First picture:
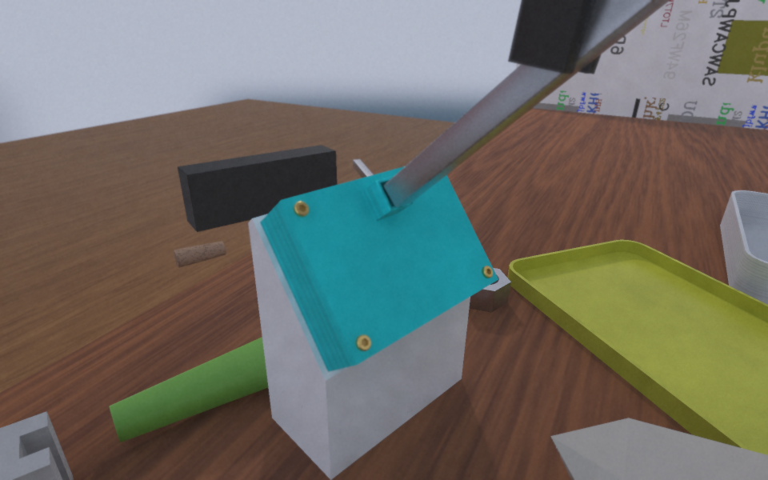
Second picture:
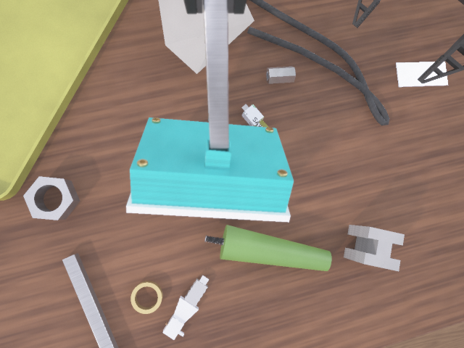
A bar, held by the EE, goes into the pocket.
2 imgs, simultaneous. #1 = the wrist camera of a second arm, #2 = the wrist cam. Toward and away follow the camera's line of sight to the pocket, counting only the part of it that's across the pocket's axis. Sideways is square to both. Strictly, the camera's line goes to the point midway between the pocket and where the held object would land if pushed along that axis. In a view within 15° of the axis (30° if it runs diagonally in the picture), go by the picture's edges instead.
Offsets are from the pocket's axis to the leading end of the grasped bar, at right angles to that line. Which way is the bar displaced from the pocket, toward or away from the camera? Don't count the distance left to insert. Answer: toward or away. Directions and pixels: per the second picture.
away
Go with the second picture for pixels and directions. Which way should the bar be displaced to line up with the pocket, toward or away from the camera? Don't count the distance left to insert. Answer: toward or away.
toward
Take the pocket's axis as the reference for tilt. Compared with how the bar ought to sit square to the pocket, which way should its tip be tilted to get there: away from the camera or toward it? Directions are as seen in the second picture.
Toward it
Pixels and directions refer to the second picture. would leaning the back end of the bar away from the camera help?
yes
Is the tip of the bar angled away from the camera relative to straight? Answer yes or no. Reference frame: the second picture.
yes
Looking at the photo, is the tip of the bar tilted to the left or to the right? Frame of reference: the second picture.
To the right.
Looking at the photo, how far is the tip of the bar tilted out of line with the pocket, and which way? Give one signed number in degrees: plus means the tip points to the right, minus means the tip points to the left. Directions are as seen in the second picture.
6°
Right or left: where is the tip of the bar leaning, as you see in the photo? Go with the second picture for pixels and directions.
right
